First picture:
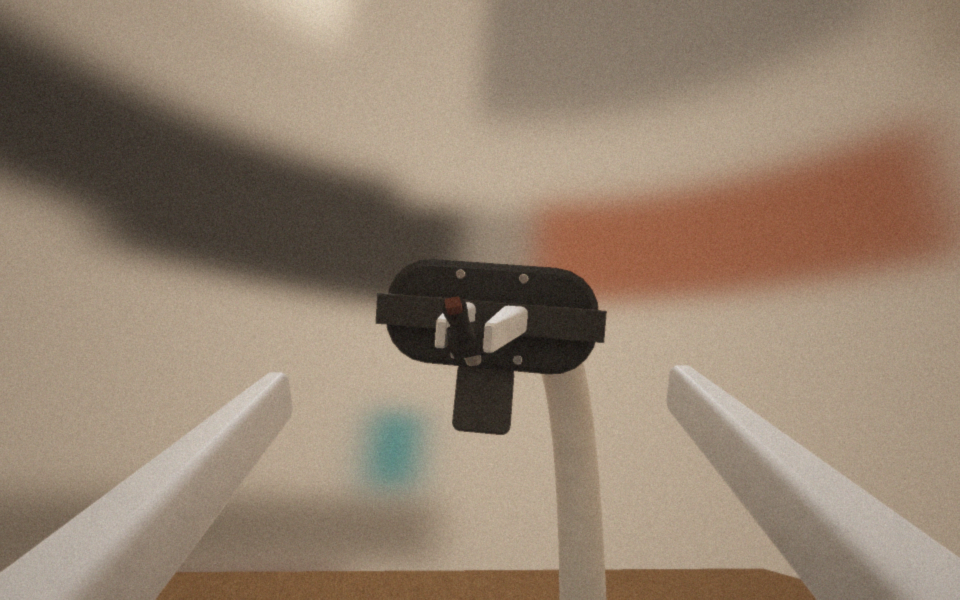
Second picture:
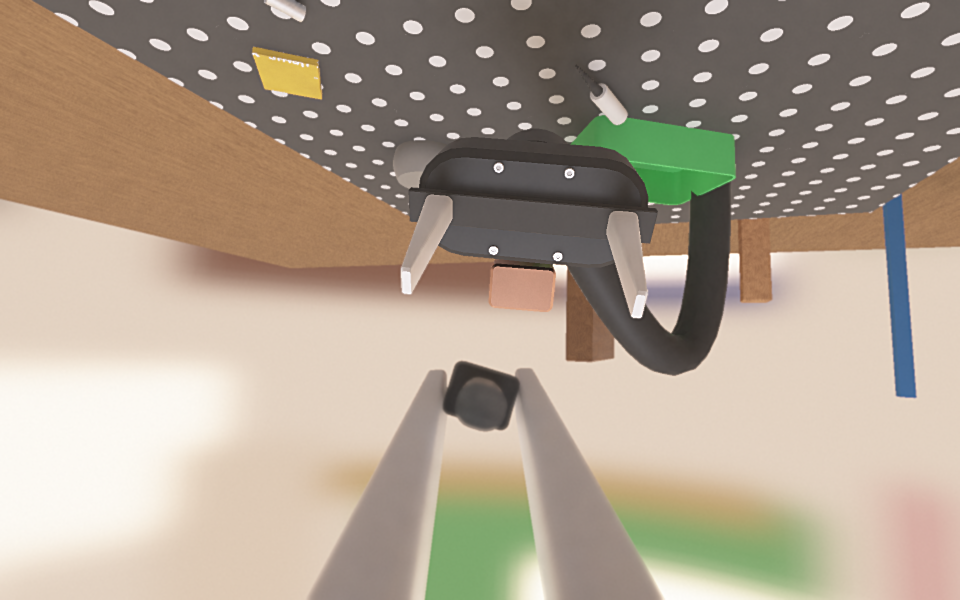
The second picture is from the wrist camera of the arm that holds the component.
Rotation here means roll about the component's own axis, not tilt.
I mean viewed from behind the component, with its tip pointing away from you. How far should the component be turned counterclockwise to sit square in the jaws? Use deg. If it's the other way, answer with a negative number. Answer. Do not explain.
18
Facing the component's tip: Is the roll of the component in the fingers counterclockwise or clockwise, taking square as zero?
Counterclockwise
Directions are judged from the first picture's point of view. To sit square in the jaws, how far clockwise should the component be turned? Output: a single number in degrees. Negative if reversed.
18
